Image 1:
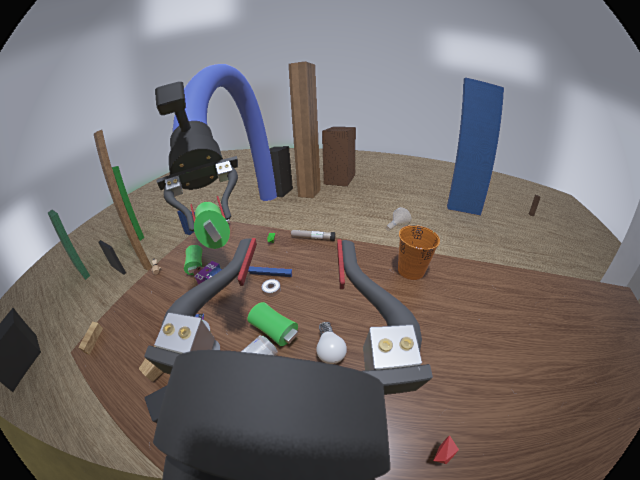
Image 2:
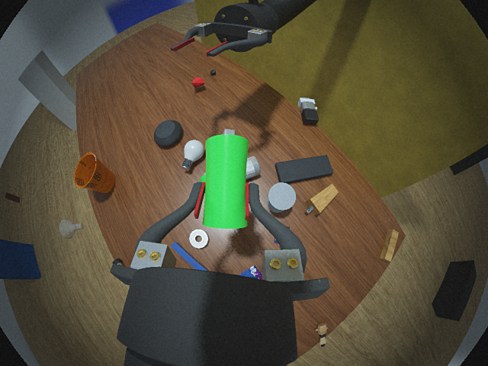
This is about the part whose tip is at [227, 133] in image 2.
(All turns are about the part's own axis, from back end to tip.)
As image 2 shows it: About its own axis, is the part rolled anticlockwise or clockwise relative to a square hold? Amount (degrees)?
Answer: clockwise, 17°

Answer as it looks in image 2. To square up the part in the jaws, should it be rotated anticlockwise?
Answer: yes
